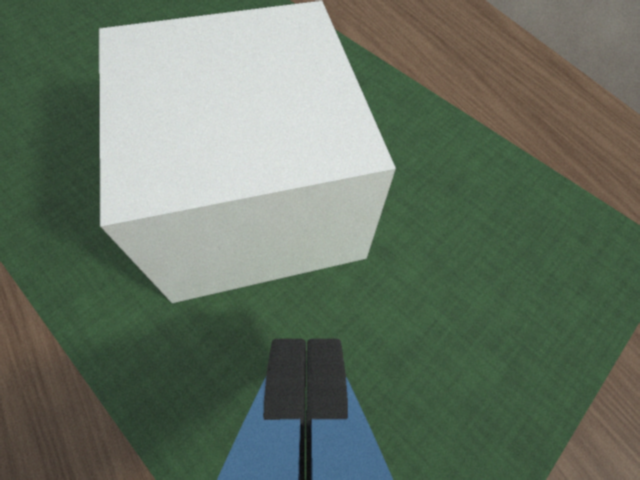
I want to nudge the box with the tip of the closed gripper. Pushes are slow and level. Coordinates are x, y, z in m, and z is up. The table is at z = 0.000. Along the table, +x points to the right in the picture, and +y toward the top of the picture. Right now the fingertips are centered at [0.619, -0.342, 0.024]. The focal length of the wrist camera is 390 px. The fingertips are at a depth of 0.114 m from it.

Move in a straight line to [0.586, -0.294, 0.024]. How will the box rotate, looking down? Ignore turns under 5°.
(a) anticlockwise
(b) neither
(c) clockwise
c

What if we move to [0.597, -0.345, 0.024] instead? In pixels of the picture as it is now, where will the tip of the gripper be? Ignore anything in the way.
[231, 377]
